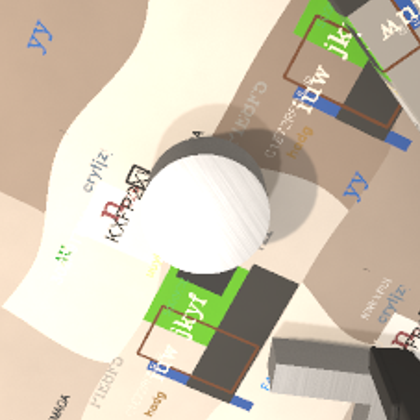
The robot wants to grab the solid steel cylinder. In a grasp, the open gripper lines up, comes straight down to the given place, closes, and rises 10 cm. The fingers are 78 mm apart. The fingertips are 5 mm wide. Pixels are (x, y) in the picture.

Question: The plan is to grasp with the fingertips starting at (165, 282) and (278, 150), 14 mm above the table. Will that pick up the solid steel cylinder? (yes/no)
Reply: yes
